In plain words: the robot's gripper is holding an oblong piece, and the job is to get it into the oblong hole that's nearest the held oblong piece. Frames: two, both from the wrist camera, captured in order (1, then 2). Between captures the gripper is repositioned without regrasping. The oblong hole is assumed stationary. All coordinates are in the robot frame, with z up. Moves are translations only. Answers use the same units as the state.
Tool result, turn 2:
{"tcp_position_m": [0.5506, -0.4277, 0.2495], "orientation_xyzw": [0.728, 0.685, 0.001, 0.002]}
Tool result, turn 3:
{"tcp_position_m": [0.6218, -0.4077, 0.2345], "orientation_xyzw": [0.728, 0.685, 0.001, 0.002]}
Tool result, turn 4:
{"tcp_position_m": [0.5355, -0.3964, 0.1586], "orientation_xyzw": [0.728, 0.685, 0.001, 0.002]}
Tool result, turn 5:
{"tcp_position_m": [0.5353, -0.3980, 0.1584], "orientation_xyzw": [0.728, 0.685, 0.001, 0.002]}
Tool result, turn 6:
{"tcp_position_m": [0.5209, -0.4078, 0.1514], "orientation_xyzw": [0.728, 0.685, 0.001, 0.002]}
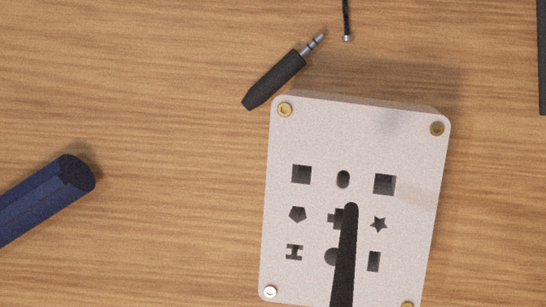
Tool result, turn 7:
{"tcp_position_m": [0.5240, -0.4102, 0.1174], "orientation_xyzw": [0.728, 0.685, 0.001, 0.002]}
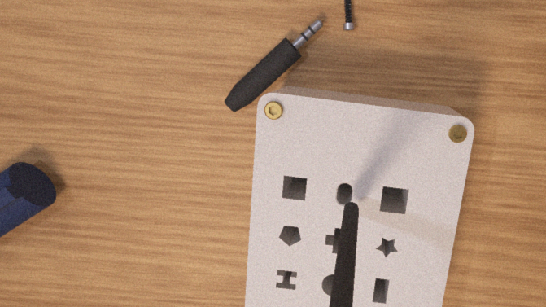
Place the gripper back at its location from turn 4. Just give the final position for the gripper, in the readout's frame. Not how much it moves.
[0.5355, -0.3964, 0.1586]
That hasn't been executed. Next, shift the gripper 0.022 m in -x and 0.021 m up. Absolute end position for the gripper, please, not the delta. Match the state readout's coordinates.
[0.5020, -0.4102, 0.1384]
